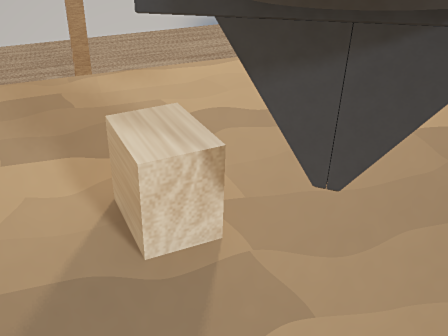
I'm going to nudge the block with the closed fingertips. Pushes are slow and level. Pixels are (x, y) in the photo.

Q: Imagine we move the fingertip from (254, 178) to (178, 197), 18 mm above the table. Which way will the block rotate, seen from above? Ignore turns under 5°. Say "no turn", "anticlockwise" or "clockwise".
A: clockwise
